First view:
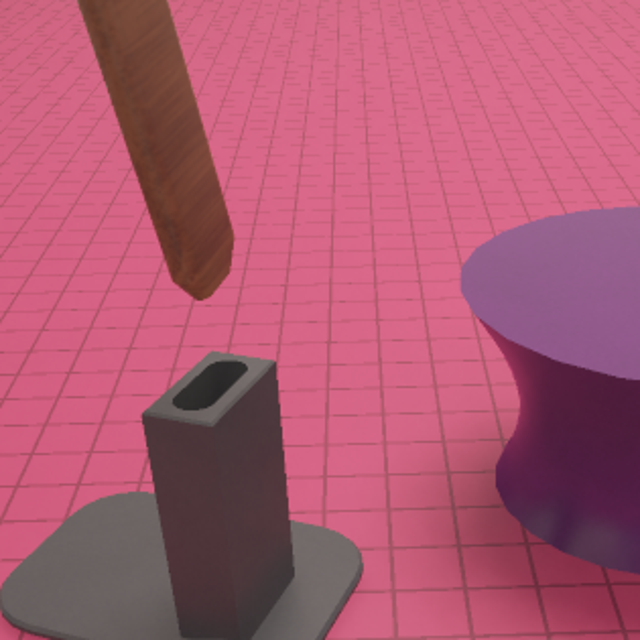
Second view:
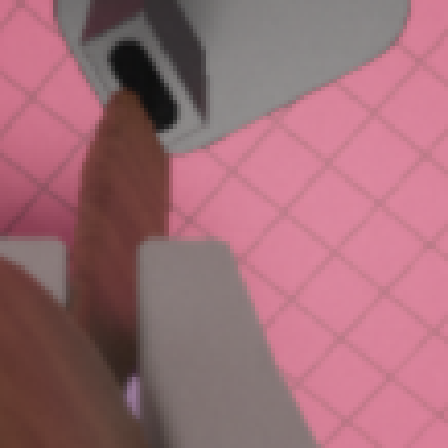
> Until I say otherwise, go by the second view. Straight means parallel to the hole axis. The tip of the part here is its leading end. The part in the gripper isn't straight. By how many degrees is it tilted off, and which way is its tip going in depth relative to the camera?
11°, tip away from the camera

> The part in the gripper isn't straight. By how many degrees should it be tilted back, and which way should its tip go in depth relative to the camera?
11°, tip toward the camera

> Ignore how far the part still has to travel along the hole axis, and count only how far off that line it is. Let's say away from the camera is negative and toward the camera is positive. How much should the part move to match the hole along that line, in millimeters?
+2 mm

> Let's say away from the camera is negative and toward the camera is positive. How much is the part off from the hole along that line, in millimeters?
-2 mm

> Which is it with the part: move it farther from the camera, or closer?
Move it closer to the camera, 2 mm.

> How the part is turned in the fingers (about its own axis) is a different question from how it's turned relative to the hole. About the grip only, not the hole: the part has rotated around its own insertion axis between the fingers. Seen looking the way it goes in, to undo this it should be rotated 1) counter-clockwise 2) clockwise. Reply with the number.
2

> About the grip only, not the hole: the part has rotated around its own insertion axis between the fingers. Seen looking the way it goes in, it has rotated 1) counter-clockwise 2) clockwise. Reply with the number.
1

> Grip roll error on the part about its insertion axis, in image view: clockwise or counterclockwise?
counterclockwise
